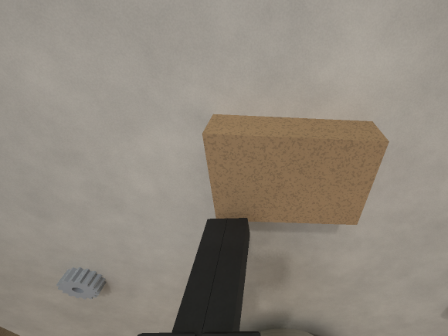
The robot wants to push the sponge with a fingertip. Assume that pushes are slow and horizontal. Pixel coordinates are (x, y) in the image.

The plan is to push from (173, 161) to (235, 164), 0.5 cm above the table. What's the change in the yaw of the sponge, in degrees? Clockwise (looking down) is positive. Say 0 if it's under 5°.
0
